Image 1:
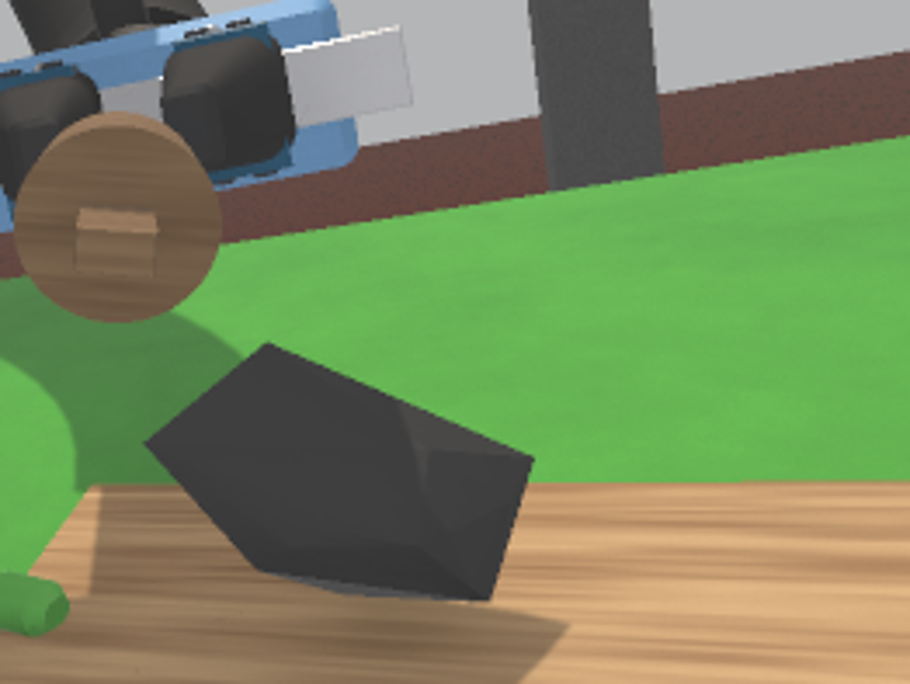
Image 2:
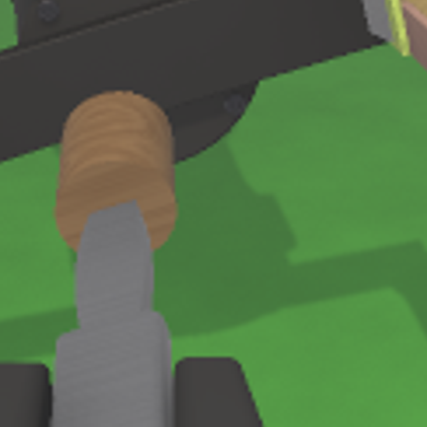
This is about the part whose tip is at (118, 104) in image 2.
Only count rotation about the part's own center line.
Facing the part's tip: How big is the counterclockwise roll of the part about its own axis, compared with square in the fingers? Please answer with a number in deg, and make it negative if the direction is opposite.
-15

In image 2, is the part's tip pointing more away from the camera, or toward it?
Away

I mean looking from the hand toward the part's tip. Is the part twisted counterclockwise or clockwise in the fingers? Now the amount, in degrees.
15° counterclockwise

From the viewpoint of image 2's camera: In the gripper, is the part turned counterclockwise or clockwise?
Counterclockwise

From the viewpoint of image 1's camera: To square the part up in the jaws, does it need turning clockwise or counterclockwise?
Counterclockwise
